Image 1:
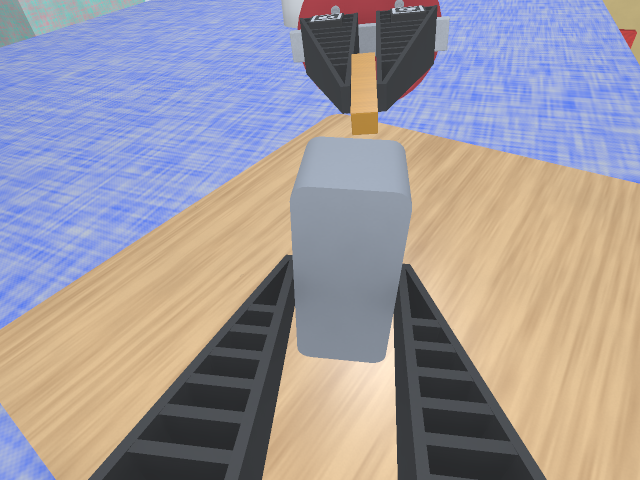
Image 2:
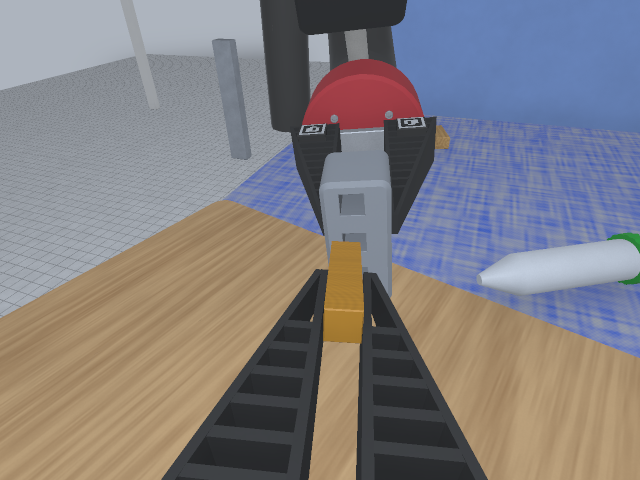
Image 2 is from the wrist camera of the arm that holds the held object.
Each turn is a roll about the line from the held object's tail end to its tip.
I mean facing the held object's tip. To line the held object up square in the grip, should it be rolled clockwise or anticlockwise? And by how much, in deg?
0°

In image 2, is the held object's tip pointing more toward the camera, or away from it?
Away

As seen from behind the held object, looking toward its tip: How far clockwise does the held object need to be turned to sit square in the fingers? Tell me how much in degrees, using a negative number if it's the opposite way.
0
